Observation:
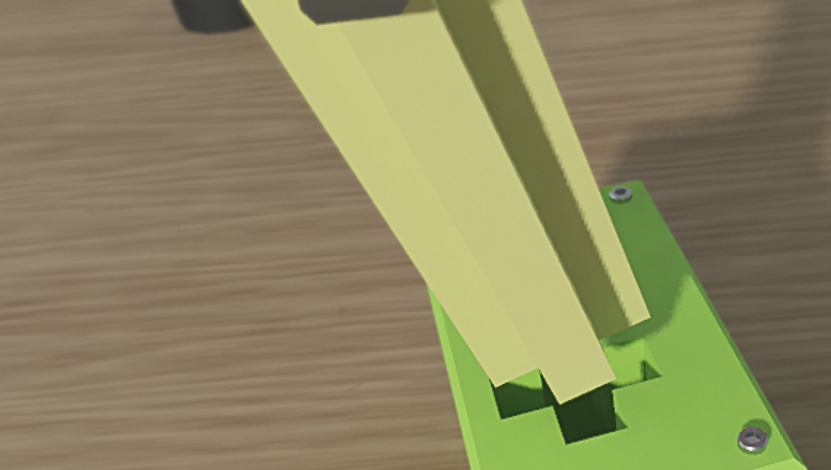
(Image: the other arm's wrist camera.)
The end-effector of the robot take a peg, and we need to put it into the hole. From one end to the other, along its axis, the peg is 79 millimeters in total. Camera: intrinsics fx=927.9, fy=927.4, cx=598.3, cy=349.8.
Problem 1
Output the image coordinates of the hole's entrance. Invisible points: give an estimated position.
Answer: [574, 376]
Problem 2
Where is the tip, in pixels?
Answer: [567, 337]
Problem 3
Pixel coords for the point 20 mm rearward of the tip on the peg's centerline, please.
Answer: [516, 239]
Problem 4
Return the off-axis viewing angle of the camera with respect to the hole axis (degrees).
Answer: 44.0
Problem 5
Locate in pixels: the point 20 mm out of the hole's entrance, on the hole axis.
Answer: [559, 273]
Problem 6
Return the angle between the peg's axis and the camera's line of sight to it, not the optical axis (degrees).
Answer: 44.5
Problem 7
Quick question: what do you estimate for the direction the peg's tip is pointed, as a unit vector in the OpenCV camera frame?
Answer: [0.30, 0.61, 0.73]
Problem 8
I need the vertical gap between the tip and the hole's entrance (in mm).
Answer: 7.9
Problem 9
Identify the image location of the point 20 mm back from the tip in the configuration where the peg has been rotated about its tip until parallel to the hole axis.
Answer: [551, 224]
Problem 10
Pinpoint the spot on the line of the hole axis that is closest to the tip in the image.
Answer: [569, 338]
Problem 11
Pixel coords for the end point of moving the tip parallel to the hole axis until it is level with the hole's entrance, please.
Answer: [573, 375]
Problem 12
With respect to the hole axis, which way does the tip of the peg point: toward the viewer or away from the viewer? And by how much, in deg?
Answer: 3.6° away
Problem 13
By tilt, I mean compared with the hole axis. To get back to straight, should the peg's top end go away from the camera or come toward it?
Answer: Away
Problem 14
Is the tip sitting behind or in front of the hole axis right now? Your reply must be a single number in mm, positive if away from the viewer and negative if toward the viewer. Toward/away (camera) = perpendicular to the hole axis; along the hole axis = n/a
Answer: 0.2
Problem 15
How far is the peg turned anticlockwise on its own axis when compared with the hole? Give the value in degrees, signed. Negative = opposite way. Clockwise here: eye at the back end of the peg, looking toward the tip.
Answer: 0.2
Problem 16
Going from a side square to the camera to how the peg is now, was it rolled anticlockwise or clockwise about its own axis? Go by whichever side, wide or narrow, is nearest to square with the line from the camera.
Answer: clockwise
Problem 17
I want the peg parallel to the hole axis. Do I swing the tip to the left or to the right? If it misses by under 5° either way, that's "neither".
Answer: left
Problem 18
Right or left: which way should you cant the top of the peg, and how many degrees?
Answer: Right, 13.4 degrees
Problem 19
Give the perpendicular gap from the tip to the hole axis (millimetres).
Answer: 0.2
